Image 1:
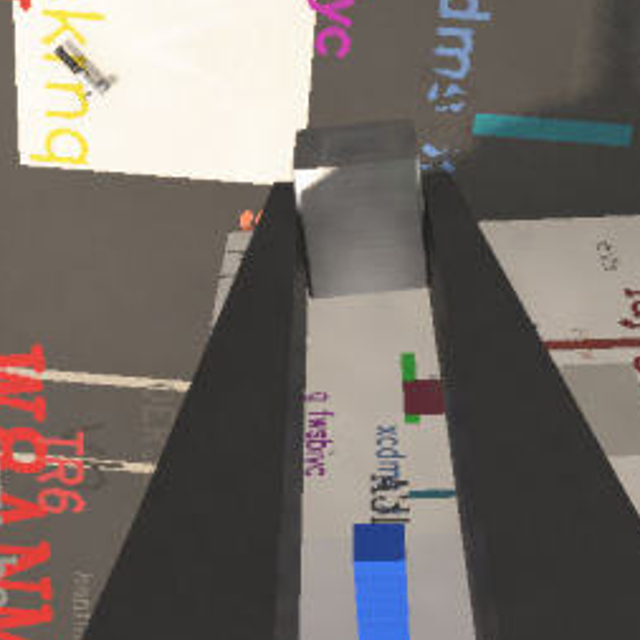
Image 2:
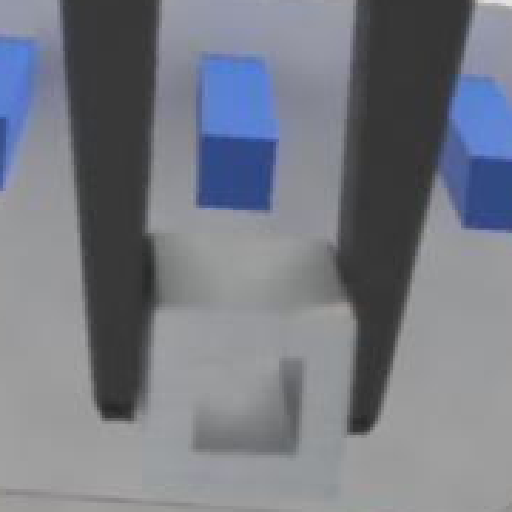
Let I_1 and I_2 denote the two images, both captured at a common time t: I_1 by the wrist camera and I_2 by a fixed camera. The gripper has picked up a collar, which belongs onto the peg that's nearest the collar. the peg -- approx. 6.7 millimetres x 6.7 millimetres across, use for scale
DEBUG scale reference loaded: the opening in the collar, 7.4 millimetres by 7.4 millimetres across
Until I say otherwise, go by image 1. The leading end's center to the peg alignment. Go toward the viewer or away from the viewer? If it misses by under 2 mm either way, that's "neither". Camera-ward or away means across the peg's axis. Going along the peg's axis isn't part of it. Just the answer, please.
Toward

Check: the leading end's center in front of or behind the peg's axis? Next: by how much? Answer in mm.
Behind, 2.9 mm

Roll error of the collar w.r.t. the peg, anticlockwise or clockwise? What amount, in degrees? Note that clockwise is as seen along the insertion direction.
Anticlockwise, 1 deg

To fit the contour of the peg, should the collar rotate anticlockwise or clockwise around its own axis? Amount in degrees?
Clockwise, 1 deg

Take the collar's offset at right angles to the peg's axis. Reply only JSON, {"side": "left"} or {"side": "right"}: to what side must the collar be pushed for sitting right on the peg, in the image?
{"side": "left"}

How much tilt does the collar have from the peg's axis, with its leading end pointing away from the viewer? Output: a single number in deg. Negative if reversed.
-6
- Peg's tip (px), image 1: (379, 542)
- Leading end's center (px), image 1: (369, 268)
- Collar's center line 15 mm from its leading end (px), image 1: (355, 149)
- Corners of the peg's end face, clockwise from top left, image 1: (353, 524), (404, 523), (406, 560), (353, 561)
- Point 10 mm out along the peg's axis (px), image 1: (375, 482)
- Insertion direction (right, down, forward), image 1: [0.07, 0.90, 0.43]
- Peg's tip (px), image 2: (236, 173)
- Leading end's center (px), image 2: (233, 322)
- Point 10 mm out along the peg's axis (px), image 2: (238, 197)
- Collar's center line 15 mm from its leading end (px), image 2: (247, 400)
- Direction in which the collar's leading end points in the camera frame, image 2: [-0.06, -0.31, 0.95]
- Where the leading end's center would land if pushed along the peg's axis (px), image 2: (227, 204)
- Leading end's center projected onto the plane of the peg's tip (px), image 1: (383, 526)
